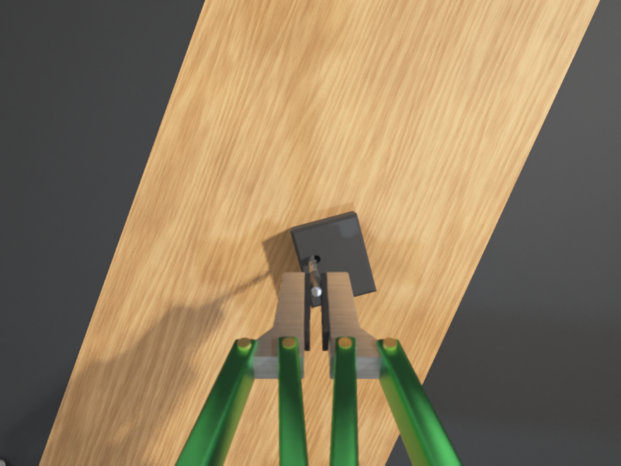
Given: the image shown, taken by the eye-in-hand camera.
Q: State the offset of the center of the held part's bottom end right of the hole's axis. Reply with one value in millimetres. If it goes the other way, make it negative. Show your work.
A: Leading end at (312, 259), hole at (316, 259)
Gap along the axis ≈ 2.2 mm
Pushed straight in, it lands at (312, 258)
Its miss has a component of 4.1 px left
Scale that way ≈ 1.77 px/mm
Offset = 4.1 / 1.77 = 2.3 mm
Final answer: -2.3
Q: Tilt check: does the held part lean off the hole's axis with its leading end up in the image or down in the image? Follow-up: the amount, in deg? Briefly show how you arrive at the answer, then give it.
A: Leading end at (312, 259)
50 mm back along its center line: (314, 281)
If it were straight, that would be at (312, 279)
The difference has a component of 1.4 px down in the image
At about 2.22 px/mm, that's 1.4 / 2.22 = 0.6 mm
Its rear end leans asin(0.6 / 50) = 1° that way, so its leading end points up in the image
Final answer: 1 degree up
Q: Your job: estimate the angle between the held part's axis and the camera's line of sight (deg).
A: 11
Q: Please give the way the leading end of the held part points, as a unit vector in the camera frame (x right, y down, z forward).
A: [-0.02, -0.13, 0.99]
